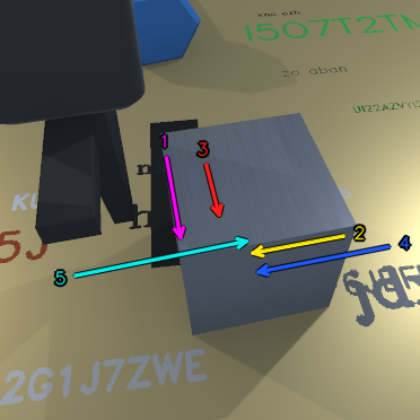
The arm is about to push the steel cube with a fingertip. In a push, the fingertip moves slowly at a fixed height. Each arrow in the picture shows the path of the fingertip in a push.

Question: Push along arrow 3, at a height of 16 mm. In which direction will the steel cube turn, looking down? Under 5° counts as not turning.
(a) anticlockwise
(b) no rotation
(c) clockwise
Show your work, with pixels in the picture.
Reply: The push goes from (206, 164) to (219, 215).
In the picture, it goes mostly down.
The center of mass is at (246, 222). Projected to the push's height, it's at (245, 239).
The push's line passes left of the center of mass.
Pushing down, left of the center of mass, turns it counterclockwise.
Answer: a
